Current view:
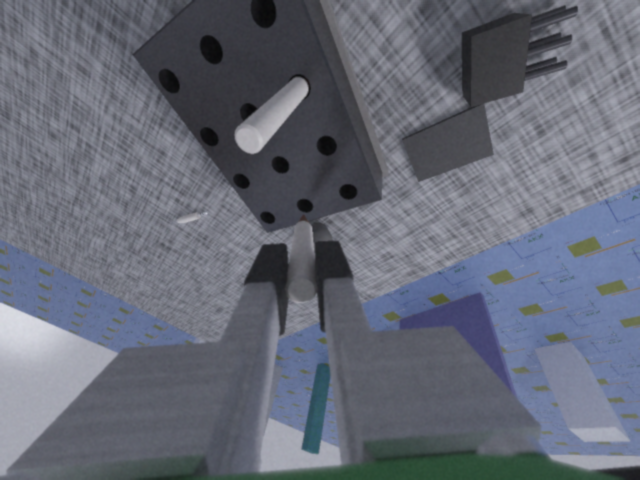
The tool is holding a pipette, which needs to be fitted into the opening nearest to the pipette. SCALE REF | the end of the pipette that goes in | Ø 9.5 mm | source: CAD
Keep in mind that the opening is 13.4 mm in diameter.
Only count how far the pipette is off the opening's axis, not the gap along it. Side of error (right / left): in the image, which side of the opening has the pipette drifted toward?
Right
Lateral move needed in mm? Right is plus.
-2 mm
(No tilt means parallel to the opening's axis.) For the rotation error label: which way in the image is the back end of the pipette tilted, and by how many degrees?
Right, 4°
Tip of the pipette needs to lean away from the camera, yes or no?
No
